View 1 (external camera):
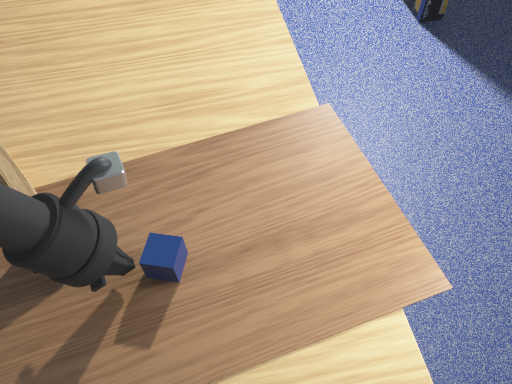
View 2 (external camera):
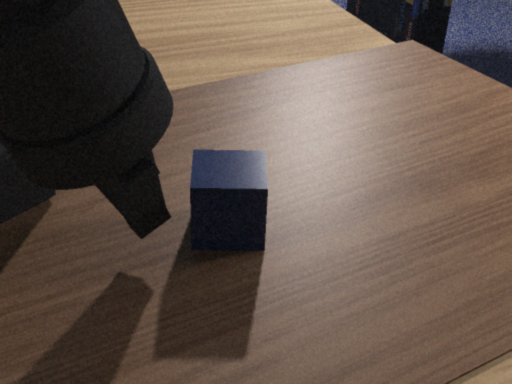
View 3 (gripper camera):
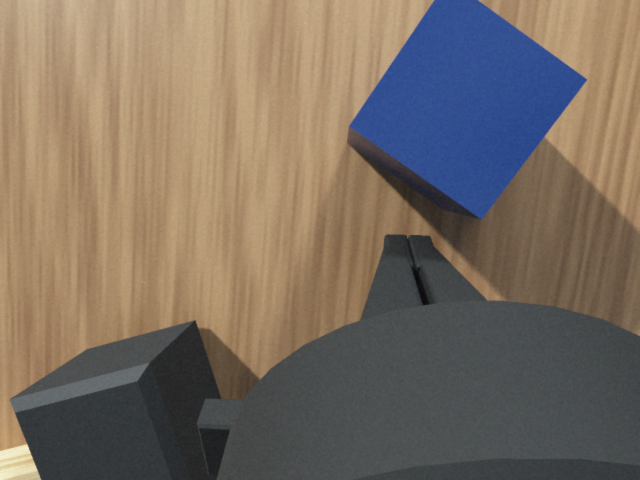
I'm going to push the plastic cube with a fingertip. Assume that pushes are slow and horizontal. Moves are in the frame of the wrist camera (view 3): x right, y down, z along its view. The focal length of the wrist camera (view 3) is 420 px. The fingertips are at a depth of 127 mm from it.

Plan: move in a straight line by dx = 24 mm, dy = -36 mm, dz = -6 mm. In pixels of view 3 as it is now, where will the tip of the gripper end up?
(492, 138)

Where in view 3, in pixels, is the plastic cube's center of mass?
(445, 116)

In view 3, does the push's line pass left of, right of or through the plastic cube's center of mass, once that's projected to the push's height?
Right of it

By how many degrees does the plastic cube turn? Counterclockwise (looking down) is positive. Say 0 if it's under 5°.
51

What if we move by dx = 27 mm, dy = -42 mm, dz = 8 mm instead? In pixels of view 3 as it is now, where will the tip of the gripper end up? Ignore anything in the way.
(484, 131)
